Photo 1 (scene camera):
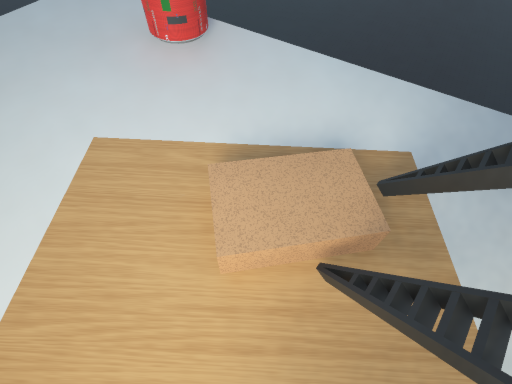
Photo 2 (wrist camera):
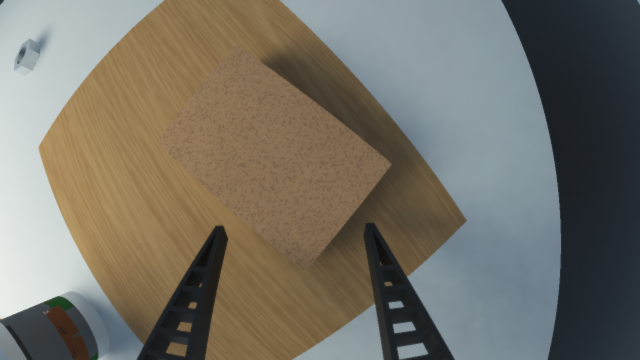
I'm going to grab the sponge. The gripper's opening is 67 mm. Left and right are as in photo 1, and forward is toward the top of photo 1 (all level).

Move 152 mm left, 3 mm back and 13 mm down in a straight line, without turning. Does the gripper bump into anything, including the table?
Yes
